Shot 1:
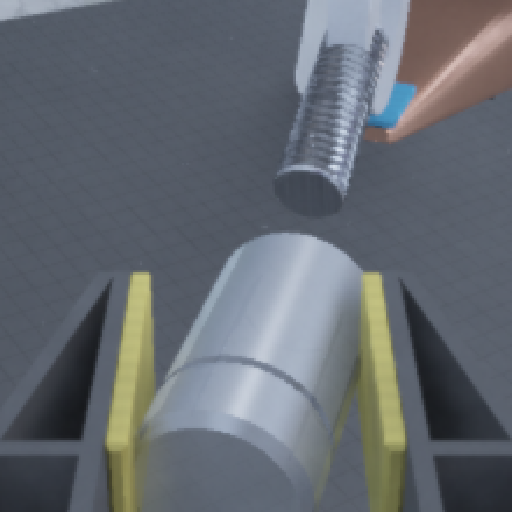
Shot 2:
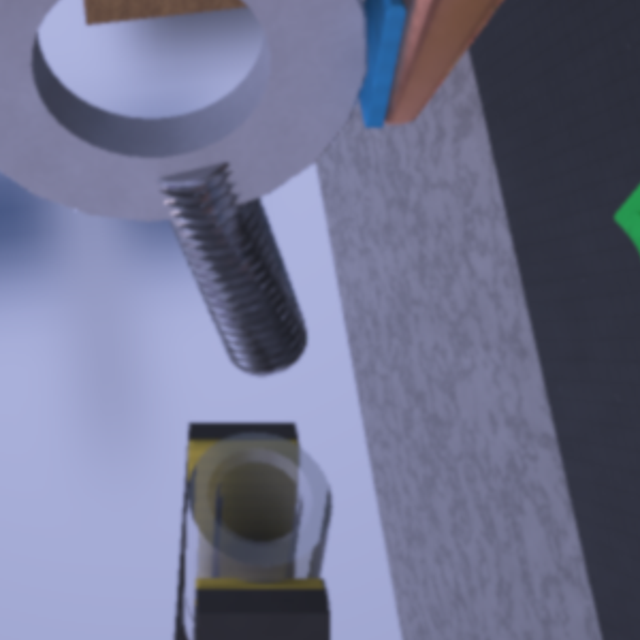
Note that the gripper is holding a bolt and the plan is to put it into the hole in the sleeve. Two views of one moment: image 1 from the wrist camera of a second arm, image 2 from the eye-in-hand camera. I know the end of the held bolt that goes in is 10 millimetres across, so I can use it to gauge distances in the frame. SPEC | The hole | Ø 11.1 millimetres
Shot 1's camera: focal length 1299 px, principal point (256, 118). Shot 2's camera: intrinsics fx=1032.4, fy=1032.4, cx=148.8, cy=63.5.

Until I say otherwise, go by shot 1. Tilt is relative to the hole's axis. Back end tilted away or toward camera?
toward
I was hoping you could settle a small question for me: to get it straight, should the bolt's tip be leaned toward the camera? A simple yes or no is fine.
Yes
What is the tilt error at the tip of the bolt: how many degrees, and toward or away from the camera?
17° away from the camera
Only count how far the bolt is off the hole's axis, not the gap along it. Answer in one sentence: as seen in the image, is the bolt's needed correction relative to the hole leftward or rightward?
Its needed correction is rightward.
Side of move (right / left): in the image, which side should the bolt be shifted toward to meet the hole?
Right
